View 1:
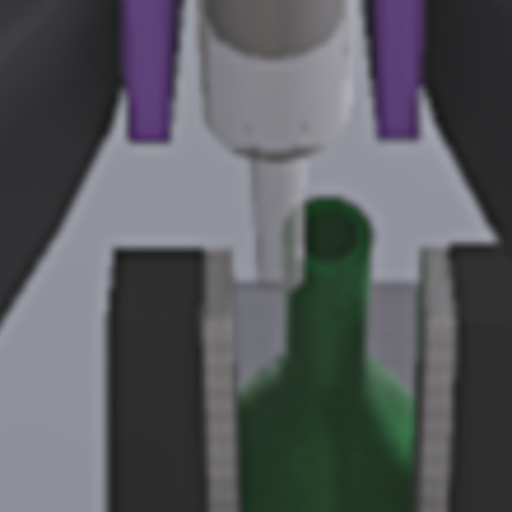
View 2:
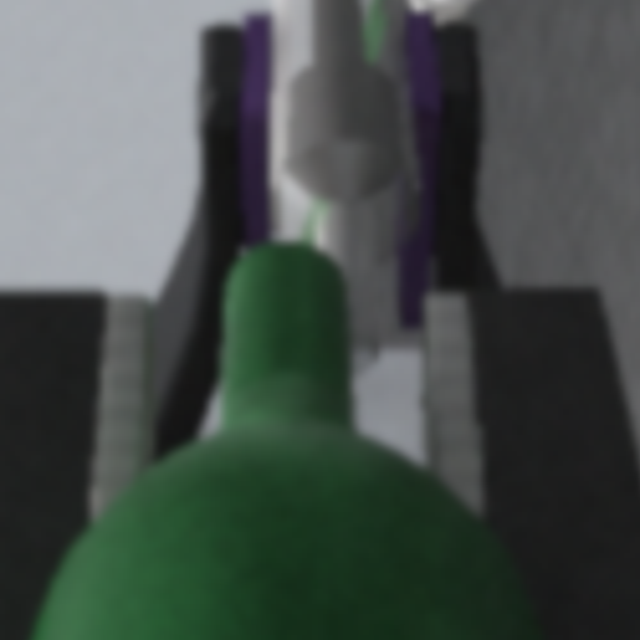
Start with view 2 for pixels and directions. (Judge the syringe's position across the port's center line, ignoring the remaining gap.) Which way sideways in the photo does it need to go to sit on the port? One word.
left
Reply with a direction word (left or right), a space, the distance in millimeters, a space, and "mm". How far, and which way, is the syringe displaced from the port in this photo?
right 4.0 mm
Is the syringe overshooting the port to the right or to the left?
right
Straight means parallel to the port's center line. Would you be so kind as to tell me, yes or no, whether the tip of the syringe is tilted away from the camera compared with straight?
Yes
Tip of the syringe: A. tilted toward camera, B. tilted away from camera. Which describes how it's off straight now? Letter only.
B
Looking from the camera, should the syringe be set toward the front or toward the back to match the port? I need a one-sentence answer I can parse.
It should be set toward the front.
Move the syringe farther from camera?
No
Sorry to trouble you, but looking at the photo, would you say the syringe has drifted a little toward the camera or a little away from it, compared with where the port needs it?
away
